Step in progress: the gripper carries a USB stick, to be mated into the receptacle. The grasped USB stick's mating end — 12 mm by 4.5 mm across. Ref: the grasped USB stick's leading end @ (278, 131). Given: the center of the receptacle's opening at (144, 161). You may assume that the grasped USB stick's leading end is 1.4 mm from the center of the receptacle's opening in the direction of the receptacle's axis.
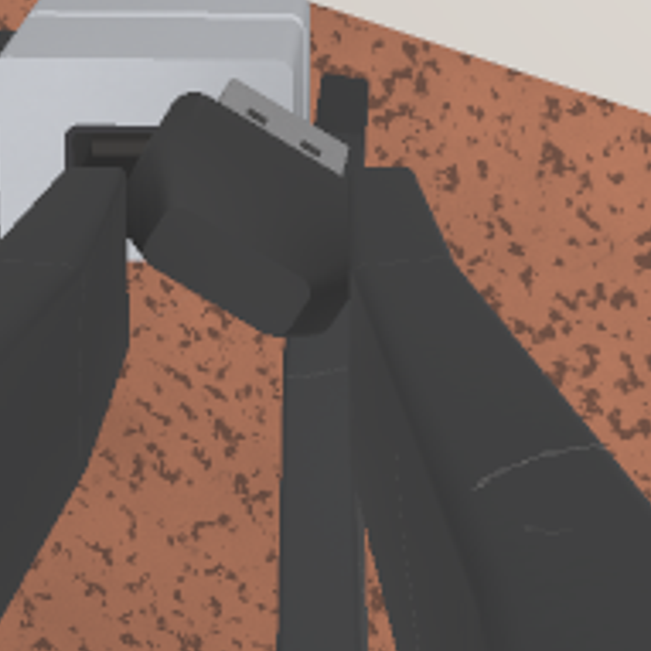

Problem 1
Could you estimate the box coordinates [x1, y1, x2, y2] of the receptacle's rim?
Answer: [71, 132, 216, 190]
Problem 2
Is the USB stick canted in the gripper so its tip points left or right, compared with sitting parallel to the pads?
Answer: Right
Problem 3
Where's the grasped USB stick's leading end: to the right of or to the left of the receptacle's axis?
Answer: Right
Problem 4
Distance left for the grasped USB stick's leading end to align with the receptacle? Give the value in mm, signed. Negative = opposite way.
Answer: 10.4
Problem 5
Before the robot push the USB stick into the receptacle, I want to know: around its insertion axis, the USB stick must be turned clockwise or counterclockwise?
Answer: Counterclockwise
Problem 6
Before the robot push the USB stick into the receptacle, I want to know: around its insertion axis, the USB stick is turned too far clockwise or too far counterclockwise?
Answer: Too far clockwise
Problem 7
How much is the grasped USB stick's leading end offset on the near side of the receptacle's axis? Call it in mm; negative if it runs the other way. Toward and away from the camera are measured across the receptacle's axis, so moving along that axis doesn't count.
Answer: 7.0
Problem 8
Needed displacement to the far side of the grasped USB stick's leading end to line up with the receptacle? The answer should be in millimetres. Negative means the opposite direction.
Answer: 7.0
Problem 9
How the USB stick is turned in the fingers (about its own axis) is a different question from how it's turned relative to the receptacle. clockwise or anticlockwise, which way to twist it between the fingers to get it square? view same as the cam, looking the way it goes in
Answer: anticlockwise
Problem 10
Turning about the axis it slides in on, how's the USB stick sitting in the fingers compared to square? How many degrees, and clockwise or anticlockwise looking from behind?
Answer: 31 degrees clockwise
